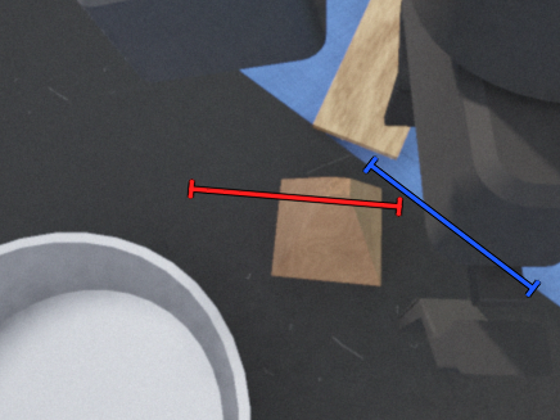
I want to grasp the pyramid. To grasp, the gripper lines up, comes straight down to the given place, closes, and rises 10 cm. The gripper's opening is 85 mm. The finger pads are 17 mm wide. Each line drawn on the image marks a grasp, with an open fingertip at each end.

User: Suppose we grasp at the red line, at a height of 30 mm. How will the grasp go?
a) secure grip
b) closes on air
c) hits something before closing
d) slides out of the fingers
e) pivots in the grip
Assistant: a
